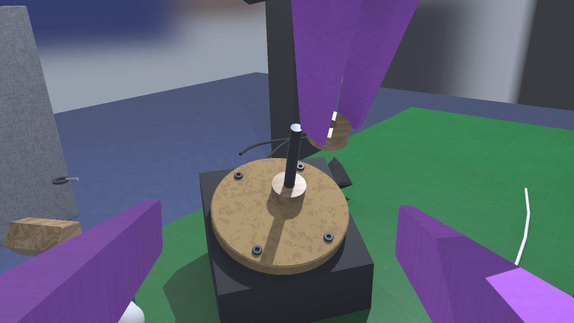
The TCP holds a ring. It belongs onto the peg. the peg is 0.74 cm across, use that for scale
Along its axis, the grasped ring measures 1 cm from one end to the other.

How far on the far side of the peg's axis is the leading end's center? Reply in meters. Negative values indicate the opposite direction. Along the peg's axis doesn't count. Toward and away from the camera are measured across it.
-0.009

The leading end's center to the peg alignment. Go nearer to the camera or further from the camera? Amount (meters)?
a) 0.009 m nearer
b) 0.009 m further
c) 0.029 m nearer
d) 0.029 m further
b

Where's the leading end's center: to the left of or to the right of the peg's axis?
Right

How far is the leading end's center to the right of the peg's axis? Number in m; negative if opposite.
0.019

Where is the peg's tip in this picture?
[296, 127]

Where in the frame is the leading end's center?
[327, 137]

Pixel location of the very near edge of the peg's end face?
[295, 131]

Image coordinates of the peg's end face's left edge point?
[290, 126]

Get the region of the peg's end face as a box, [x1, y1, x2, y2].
[290, 123, 302, 131]

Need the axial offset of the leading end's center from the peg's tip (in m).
0.004 m

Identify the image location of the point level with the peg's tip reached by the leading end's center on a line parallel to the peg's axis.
[326, 142]
